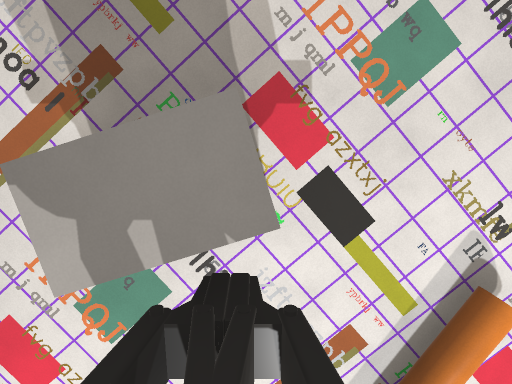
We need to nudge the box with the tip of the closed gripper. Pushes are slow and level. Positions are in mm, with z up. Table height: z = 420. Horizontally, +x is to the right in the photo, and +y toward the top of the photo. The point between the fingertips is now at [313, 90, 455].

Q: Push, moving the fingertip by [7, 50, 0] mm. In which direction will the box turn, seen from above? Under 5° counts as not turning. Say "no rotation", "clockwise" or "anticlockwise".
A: anticlockwise

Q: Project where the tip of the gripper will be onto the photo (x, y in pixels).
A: [247, 177]

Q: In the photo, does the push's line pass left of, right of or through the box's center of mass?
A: Right of it

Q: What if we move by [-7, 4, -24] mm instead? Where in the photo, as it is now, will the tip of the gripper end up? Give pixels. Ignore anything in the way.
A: [221, 268]

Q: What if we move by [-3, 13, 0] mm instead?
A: [224, 268]

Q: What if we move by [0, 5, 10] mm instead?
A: [229, 296]

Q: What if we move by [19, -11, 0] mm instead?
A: [276, 322]
